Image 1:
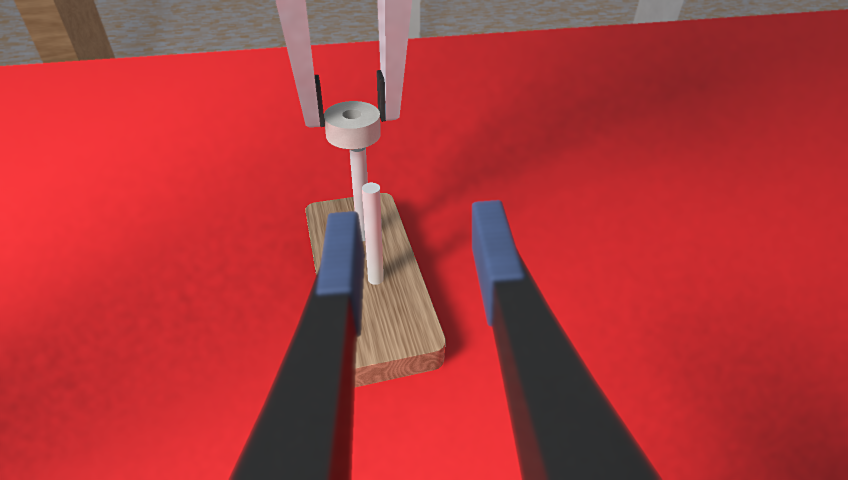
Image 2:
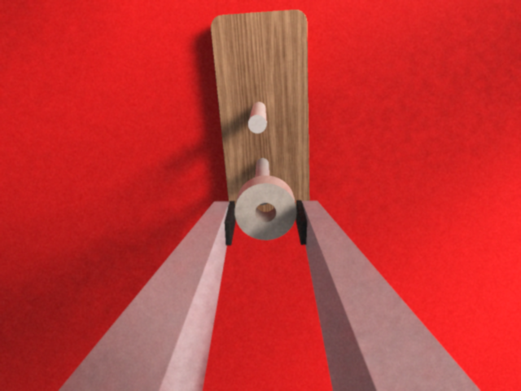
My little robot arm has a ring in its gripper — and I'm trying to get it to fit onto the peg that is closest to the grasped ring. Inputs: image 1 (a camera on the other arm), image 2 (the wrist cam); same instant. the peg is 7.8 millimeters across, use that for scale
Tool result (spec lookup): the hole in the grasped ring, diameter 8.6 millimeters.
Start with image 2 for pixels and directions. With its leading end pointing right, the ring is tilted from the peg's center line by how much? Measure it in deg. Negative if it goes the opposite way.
0
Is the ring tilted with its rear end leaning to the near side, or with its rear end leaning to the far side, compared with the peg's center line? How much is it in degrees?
0°
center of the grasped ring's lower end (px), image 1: (353, 134)
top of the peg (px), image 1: (357, 147)
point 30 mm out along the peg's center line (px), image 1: (353, 88)
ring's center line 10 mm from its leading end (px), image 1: (352, 115)
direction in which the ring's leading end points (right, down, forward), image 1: [-0.02, 0.75, 0.66]
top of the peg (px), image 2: (262, 197)
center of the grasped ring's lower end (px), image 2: (265, 202)
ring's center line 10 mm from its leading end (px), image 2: (265, 212)
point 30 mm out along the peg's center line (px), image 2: (261, 226)
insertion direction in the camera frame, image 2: [0.01, -0.35, 0.94]
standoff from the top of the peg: 7 mm
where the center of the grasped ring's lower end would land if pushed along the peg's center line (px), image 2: (265, 197)
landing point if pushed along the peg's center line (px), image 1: (354, 147)
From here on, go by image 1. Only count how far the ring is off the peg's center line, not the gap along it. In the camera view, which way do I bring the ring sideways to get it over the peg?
To the right
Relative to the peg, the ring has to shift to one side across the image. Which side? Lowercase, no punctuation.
right
